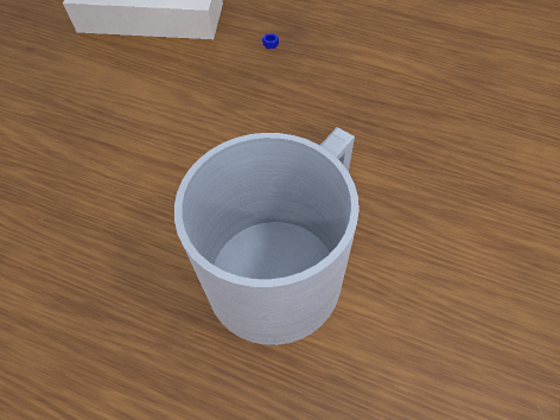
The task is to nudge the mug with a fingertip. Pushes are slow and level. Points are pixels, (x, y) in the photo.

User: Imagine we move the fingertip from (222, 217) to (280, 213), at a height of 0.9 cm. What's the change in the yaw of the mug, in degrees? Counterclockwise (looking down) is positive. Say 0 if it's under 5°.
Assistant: -20
